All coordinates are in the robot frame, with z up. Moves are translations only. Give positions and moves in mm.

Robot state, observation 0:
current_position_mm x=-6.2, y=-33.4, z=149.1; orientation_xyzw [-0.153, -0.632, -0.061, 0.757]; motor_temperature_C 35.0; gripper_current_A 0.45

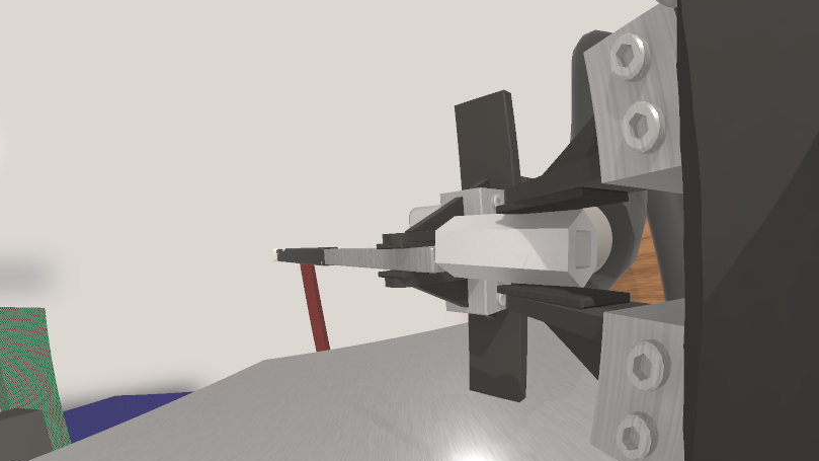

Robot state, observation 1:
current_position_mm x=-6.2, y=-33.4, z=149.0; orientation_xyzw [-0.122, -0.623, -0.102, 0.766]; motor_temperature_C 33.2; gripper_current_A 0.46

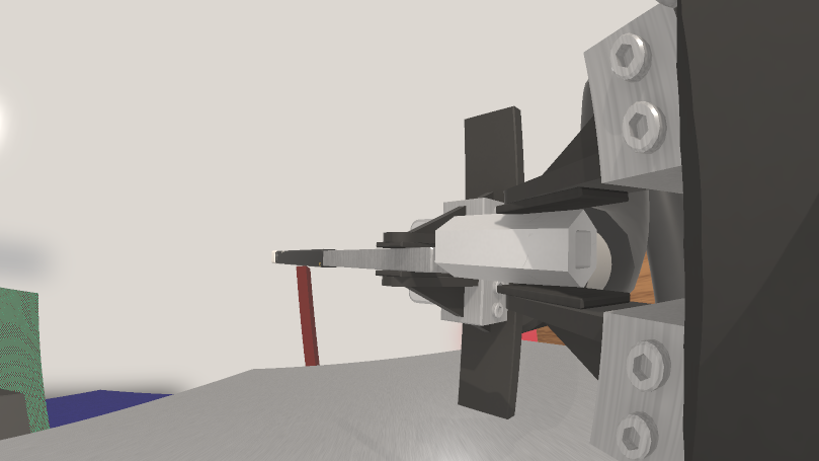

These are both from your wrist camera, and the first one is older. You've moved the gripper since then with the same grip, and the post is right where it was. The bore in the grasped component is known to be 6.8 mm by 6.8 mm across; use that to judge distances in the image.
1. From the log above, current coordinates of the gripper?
x=-6.2, y=-33.4, z=149.0
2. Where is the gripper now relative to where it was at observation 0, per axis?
x=0.0, y=0.0, z=-0.1
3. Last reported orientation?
[-0.122, -0.623, -0.102, 0.766]
